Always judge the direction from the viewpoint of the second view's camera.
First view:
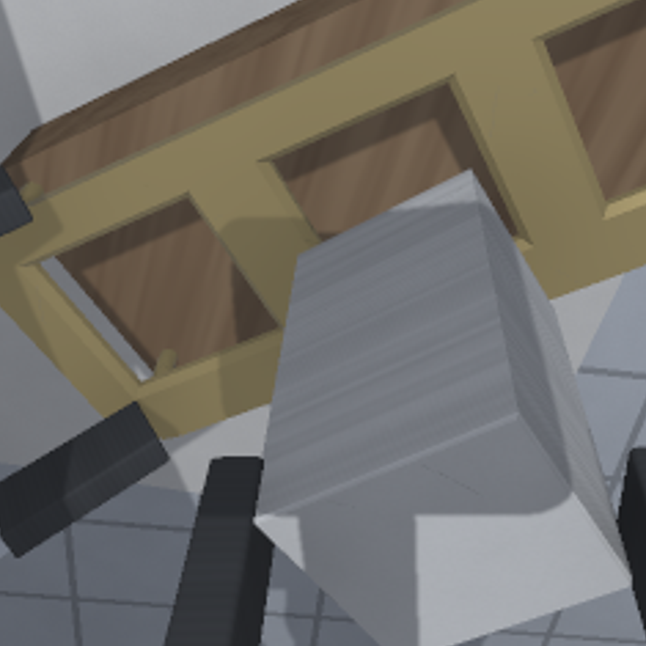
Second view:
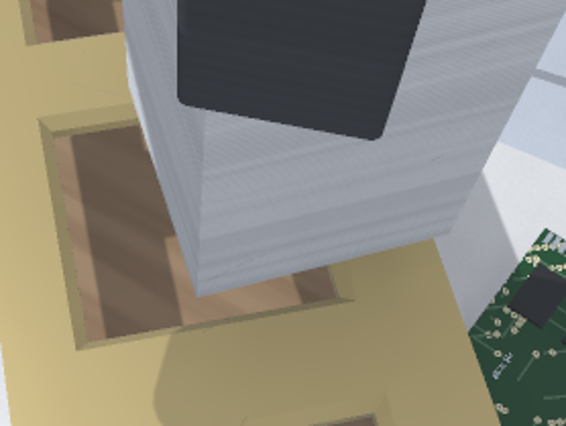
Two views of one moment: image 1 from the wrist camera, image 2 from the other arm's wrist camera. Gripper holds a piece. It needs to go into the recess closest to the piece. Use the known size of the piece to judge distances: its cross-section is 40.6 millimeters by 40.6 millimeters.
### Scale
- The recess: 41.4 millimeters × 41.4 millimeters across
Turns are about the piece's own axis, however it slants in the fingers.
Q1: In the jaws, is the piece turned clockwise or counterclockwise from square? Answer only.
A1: counterclockwise
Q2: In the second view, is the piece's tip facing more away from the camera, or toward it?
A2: away
